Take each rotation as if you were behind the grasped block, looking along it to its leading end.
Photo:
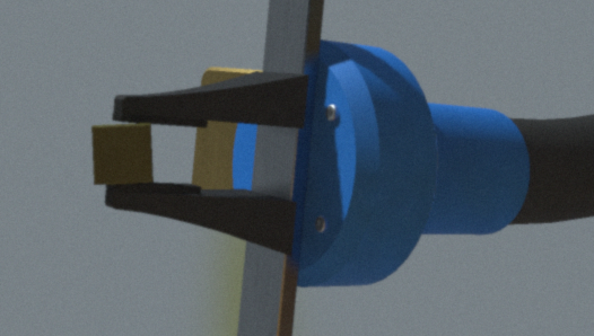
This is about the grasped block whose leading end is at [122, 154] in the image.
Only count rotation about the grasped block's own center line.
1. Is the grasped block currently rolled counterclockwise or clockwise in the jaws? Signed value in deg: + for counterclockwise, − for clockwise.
-8
